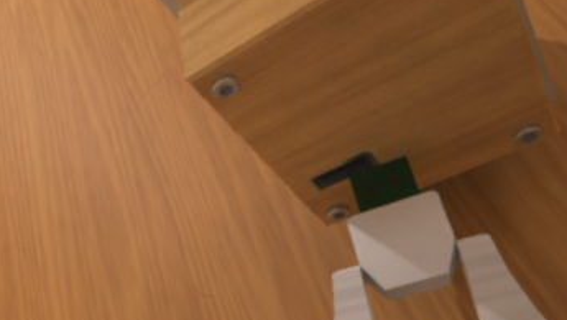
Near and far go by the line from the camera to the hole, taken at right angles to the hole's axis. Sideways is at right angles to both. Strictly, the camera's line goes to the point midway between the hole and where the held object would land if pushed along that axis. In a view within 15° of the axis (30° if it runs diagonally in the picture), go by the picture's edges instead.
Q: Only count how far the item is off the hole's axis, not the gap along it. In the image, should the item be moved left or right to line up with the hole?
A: Left
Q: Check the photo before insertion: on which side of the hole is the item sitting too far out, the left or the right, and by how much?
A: The right, 7 mm
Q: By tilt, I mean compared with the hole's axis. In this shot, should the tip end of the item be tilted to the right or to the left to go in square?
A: It should be tilted to the right.
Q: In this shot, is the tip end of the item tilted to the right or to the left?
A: It's tilted to the left.
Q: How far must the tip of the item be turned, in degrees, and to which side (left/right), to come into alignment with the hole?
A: 2 degrees, right
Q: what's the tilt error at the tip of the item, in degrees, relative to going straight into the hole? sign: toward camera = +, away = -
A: -2°
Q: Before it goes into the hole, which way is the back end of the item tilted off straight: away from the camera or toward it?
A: The back end is tilted 2° toward the camera.
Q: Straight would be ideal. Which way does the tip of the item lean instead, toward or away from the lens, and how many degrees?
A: Away from the lens, 2°
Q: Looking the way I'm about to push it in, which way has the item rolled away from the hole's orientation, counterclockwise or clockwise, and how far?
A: Clockwise, 11°.
